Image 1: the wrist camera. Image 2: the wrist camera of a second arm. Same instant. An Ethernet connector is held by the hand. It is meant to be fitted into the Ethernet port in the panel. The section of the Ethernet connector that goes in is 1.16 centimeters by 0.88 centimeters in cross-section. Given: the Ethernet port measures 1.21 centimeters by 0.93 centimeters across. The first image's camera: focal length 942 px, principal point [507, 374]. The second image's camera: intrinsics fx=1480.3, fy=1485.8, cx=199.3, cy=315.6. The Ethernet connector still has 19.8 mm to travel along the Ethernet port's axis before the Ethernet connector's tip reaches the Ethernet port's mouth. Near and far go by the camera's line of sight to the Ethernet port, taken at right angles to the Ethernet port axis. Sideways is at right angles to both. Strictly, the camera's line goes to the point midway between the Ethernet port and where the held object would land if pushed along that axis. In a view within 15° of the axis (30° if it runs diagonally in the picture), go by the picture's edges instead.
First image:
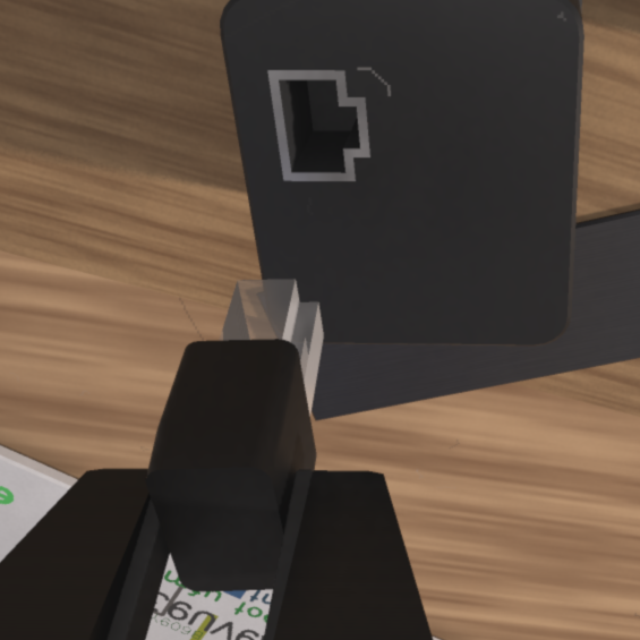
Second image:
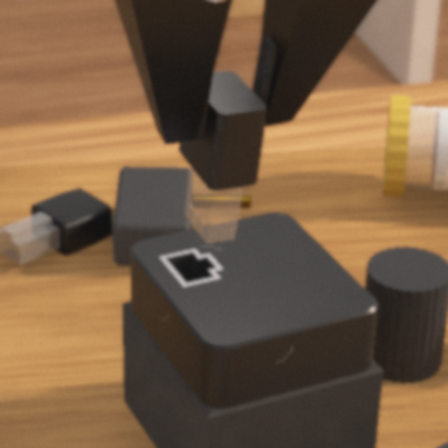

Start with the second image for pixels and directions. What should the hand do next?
Tilt the Ethernet connector's tail end 6° to the left and 3° further from the camera, pivoting on its tip. Shift the Ethernet connector 0.004 m to the left and 0.016 m further from the camera. Then guide it straight in.
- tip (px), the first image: [274, 319]
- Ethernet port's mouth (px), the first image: [313, 127]
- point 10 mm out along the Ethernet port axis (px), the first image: [297, 158]
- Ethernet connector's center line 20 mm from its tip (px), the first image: [246, 435]
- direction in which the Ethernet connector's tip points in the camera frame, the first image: [-0.05, -0.64, 0.77]
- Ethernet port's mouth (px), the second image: [189, 267]
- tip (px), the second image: [209, 227]
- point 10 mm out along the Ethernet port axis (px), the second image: [190, 230]
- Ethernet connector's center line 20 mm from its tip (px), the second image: [219, 147]
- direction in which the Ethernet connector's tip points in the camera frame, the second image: [-0.11, 0.80, 0.59]
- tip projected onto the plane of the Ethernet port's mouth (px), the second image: [207, 304]
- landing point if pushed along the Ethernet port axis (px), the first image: [306, 242]
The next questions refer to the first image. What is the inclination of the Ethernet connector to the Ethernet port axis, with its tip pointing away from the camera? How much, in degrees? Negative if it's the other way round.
-3
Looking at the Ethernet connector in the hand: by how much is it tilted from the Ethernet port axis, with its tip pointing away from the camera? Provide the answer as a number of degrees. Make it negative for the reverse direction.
-3
